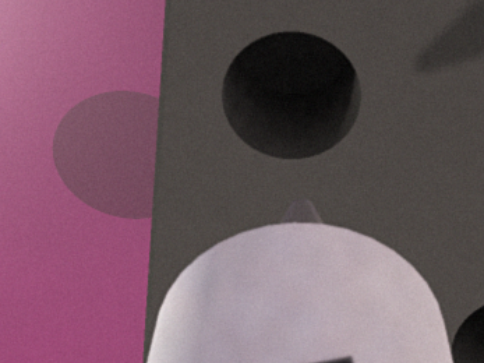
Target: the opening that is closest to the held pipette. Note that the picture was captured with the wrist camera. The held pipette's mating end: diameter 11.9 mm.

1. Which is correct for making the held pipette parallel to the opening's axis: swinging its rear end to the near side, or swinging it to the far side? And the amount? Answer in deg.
near side, 1°
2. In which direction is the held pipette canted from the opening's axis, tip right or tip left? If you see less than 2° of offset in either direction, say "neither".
neither
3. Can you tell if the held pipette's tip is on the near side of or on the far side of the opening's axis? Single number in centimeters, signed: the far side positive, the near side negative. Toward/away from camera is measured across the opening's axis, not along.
0.50
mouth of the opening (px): (291, 96)
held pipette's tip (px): (301, 209)
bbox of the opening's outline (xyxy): [221, 31, 361, 159]
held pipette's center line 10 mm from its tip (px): (301, 276)
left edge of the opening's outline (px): (221, 94)
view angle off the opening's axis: 24°
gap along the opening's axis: 1.44 cm
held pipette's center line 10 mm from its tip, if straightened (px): (300, 274)
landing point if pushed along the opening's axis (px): (303, 139)
